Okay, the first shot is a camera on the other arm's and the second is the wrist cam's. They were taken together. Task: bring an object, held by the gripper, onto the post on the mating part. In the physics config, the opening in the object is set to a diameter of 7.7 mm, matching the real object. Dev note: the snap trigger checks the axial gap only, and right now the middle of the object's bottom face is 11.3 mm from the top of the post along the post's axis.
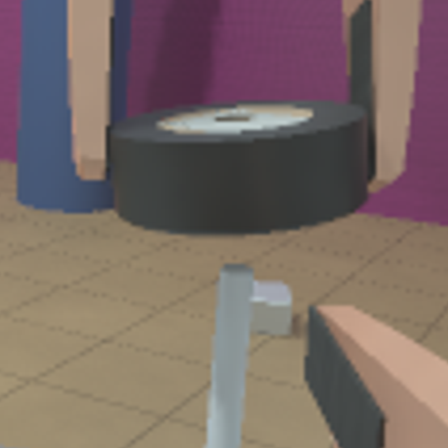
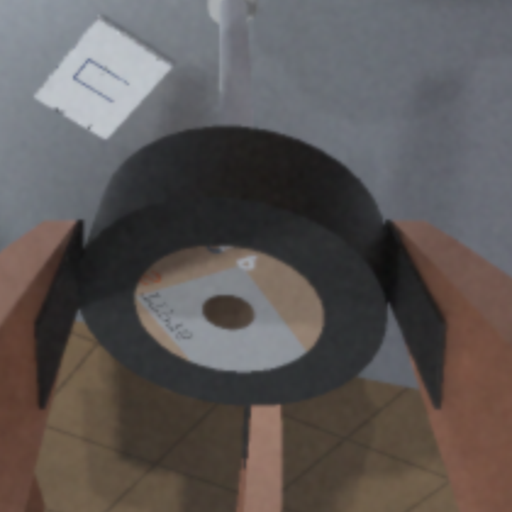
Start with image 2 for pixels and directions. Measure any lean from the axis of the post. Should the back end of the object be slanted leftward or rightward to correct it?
It should be slanted rightward.
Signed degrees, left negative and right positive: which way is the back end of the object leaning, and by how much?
-7.9°
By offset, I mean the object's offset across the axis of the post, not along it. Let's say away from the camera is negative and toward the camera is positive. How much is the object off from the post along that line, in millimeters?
+2.0 mm
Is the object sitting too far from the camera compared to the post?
No
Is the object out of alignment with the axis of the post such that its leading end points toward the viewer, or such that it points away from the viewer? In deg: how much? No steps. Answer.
Toward, 0.9°
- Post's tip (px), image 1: [237, 266]
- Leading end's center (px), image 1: [239, 203]
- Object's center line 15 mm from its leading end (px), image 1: [234, 122]
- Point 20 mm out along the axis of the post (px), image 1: [245, 158]
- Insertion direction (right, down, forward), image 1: [-0.05, 0.98, 0.20]
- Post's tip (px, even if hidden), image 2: [239, 196]
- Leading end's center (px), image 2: [240, 235]
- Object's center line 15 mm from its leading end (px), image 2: [228, 309]
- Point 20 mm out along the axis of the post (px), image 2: [242, 285]
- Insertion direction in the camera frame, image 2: [0.00, -0.60, 0.80]
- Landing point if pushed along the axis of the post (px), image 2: [239, 187]
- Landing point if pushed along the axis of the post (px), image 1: [234, 263]
